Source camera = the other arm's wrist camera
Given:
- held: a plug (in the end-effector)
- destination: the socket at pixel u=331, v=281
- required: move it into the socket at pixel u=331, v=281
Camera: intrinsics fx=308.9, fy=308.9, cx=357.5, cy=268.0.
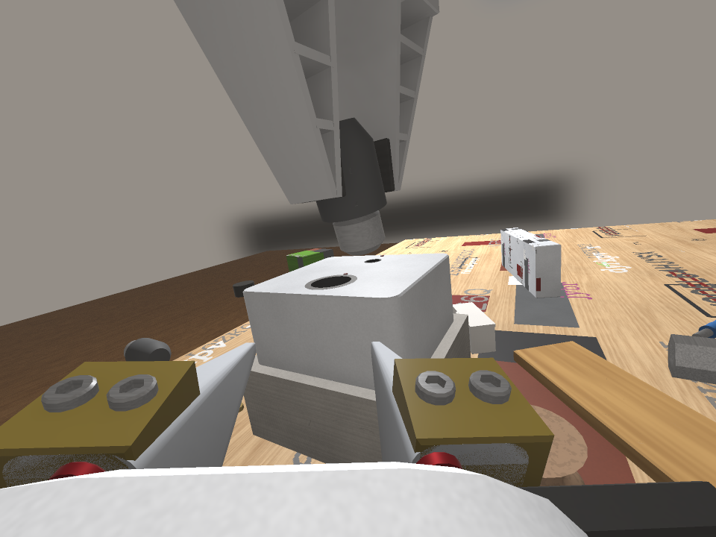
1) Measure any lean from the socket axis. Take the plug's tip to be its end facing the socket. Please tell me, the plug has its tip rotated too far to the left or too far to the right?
Too far to the right.
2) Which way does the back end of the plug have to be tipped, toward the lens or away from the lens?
Away from the lens
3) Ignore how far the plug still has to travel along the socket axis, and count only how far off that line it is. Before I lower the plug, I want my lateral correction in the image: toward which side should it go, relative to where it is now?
The left.
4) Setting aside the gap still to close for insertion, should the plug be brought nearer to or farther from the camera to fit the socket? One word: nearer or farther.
farther
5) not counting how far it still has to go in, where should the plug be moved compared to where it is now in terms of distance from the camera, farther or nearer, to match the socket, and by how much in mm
farther, 17 mm
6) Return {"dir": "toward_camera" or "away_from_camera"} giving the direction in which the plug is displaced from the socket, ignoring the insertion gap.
{"dir": "toward_camera"}
